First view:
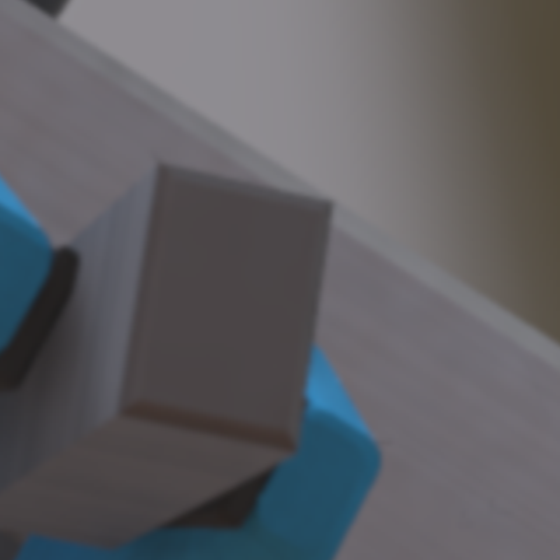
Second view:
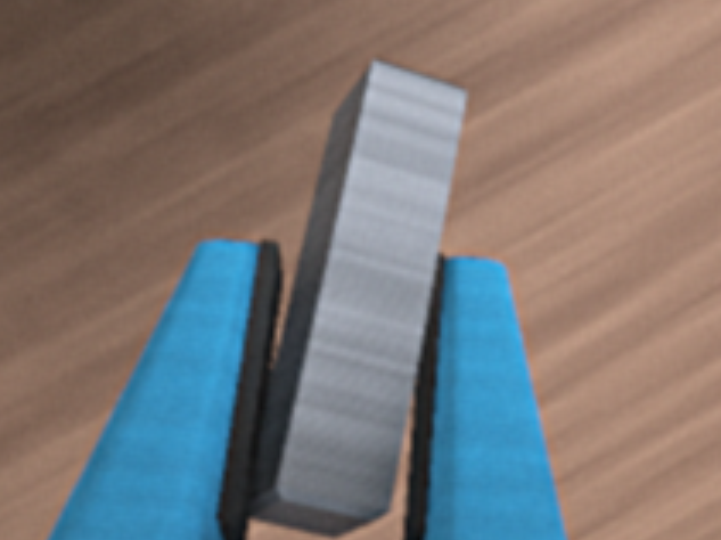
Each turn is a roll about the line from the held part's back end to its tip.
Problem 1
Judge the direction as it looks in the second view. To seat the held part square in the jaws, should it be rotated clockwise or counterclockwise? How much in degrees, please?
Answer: counterclockwise, 18 degrees
